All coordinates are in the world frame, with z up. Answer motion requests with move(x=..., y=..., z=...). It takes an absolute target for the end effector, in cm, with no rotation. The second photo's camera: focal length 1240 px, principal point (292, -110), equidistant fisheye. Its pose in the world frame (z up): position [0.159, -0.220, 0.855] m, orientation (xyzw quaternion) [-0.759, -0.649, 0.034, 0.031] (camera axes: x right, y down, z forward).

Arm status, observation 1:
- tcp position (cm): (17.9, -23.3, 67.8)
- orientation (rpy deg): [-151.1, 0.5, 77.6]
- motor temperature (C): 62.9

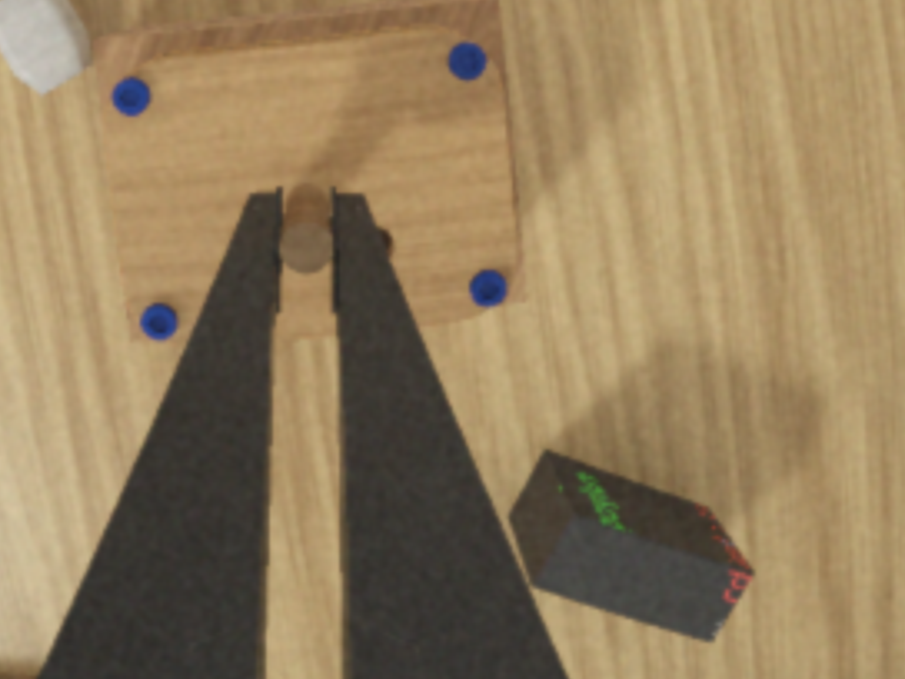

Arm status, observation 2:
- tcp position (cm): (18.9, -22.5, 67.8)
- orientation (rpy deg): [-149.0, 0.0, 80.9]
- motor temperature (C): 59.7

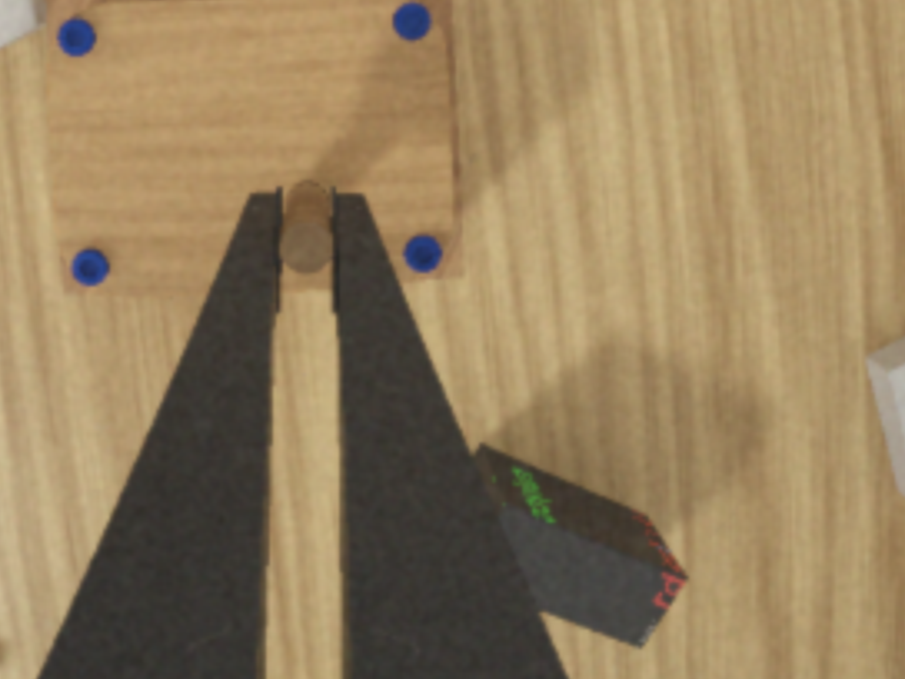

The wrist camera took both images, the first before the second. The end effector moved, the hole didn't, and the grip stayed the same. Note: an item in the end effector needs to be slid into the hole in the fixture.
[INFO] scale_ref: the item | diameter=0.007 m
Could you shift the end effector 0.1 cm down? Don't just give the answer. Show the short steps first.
Now at (18.9, -22.5, 67.8)
Move by (0.0, 0.0, -0.1)
x: 18.9 + 0.0 = 18.9
y: -22.5 + 0.0 = -22.5
z: 67.8 - 0.1 = 67.7
So: move(x=18.9, y=-22.5, z=67.7)

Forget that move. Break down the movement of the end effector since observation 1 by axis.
(1.0, 0.8, 0.0)

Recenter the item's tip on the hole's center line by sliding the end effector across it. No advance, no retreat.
move(x=18.9, y=-22.5, z=67.8)
